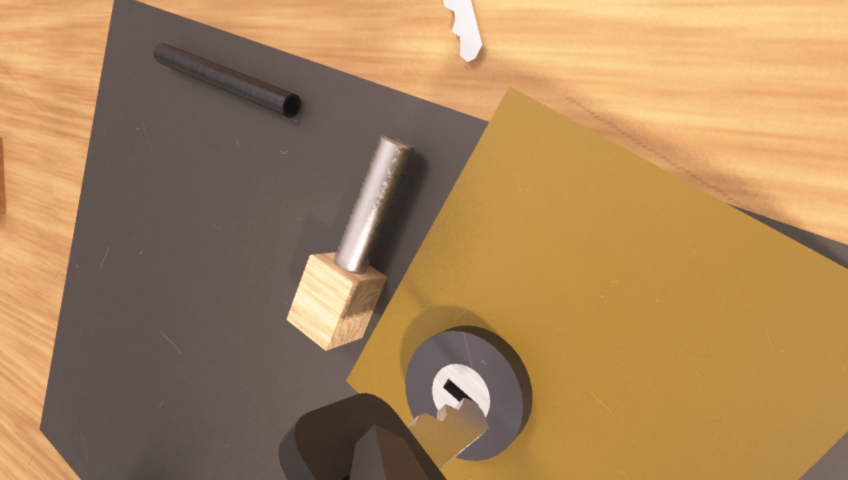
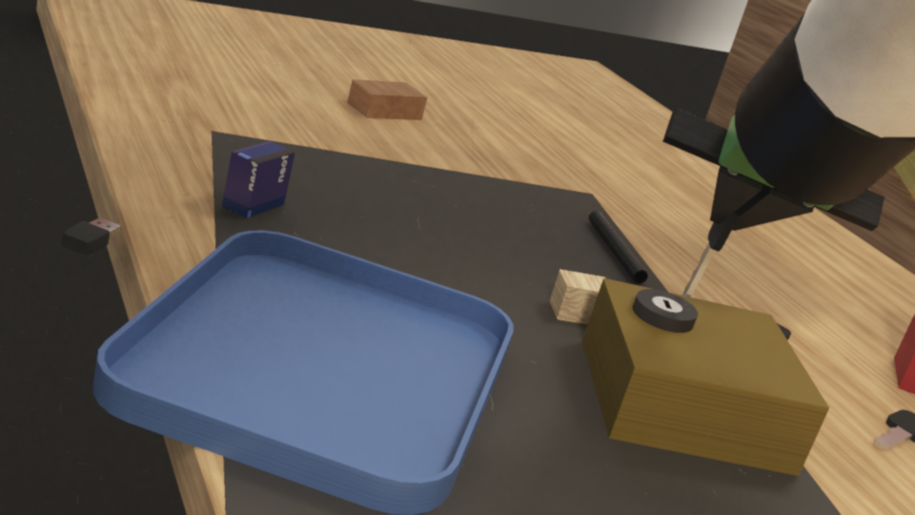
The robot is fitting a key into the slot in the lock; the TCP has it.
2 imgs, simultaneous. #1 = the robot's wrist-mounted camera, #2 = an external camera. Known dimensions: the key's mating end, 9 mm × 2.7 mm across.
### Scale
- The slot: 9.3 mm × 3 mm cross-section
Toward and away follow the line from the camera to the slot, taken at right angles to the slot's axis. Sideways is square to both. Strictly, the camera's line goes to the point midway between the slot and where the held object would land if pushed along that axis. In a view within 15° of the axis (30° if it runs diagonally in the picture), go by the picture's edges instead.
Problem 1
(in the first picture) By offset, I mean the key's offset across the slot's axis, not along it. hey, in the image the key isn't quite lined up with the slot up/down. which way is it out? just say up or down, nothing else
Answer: down
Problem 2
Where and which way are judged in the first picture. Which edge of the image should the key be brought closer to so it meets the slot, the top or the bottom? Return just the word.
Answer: top
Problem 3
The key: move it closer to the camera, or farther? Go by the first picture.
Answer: Farther
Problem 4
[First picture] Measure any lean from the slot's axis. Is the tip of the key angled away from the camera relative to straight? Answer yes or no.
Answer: yes
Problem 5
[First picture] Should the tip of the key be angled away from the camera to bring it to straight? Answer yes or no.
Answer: no
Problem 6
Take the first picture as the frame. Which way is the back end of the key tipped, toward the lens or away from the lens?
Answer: Toward the lens
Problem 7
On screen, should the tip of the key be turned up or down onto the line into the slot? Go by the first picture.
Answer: up
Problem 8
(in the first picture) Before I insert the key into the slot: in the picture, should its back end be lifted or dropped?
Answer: Dropped
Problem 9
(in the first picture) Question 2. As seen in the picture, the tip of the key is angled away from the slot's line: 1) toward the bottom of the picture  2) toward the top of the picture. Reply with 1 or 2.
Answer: 1
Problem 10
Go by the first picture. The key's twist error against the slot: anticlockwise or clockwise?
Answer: The twist error is clockwise.
